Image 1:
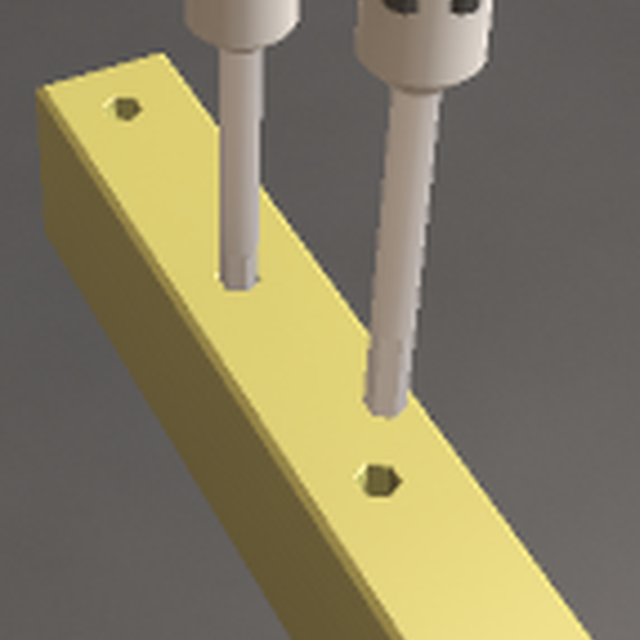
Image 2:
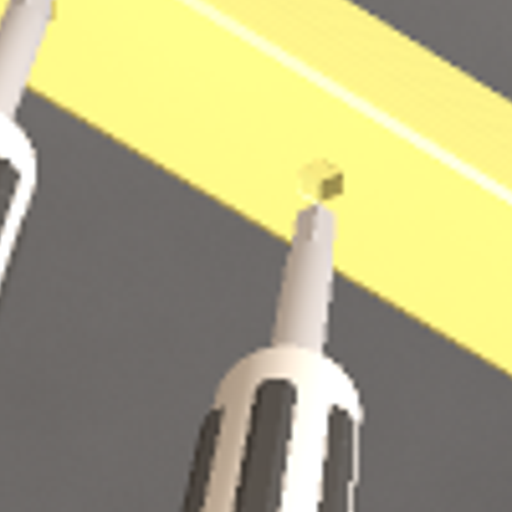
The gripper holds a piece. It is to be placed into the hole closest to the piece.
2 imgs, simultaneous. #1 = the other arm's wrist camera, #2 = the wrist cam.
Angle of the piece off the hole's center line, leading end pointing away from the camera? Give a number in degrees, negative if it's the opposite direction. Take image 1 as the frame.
-5
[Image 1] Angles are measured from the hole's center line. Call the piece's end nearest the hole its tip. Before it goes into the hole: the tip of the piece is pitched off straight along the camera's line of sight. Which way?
Toward the lens
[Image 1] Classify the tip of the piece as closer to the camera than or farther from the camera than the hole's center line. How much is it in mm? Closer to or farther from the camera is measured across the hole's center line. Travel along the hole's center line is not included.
0.5 mm farther
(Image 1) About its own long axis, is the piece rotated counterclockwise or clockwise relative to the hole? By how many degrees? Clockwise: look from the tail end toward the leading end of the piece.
Hard to tell from this view: probably between 23° clockwise and 7° counterclockwise. I'd look again from closer, or from another side.
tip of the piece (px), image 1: (384,406)
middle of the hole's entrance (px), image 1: (377,480)
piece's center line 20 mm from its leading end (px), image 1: (401,242)
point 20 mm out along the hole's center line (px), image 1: (387,336)
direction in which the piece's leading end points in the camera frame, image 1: [0.01, 0.81, 0.59]
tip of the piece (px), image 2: (316,223)
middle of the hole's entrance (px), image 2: (320,182)
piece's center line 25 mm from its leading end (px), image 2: (299,330)
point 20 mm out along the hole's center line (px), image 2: (313,277)
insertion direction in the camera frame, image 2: [0.00, -0.39, 0.92]
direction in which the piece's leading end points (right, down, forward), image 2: [0.02, -0.30, 0.95]
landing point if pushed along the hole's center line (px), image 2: (319,177)
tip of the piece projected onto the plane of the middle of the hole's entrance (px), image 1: (379,476)
